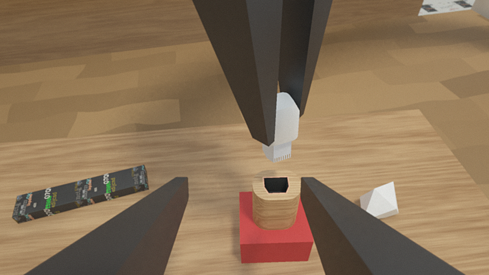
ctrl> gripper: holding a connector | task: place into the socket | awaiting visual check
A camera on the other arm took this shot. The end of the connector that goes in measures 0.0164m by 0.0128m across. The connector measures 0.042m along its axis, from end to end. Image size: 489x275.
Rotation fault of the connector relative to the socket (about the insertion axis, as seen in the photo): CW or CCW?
CCW
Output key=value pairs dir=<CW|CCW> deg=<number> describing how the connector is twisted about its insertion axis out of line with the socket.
dir=CCW deg=17
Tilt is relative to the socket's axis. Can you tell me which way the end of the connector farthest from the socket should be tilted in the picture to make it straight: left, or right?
Right
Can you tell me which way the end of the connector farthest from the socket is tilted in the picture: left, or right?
Left
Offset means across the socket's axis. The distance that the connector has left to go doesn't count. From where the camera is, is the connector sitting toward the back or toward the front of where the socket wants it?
back
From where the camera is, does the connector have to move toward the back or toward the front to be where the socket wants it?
front
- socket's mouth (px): (276, 185)
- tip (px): (278, 153)
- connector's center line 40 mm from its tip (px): (278, 104)
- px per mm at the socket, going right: 1.4
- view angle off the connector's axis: 42°
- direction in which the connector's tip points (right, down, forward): [0.07, 0.70, 0.71]
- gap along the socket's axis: 30 mm
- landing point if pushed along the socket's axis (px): (275, 181)
